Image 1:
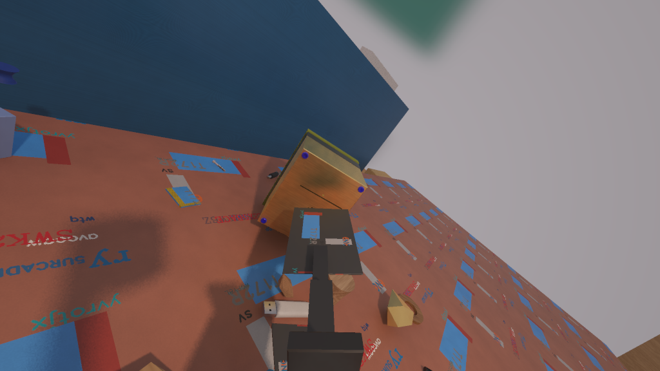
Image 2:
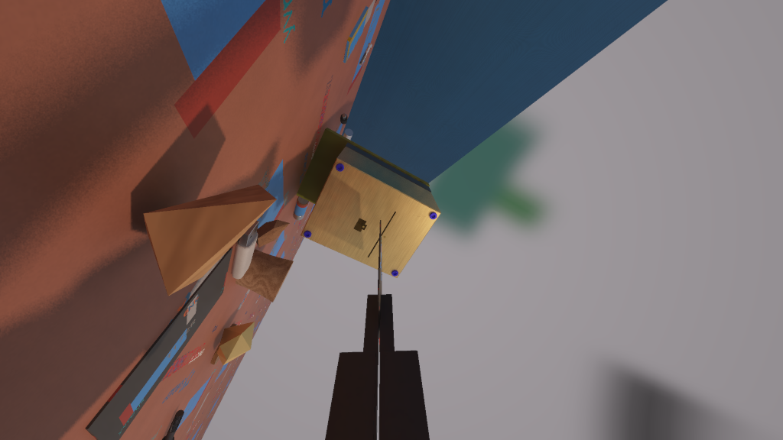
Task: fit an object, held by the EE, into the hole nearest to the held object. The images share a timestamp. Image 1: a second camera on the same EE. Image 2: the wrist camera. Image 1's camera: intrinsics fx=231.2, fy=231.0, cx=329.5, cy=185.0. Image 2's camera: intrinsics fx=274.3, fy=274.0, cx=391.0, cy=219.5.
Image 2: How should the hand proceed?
Roll the object 29° clockwise, as seen from its rear end. Then push it straight in.
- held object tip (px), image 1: [321, 208]
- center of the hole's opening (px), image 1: [321, 197]
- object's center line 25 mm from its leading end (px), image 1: [321, 222]
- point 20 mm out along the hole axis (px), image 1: [321, 206]
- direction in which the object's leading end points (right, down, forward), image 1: [-0.05, -0.42, 0.91]
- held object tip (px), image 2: [381, 248]
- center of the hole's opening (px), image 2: [381, 235]
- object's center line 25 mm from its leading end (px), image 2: [380, 265]
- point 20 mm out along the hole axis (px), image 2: [381, 245]
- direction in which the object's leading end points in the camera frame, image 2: [-0.02, -0.43, 0.90]
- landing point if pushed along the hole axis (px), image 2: [381, 235]
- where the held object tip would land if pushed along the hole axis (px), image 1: [321, 197]
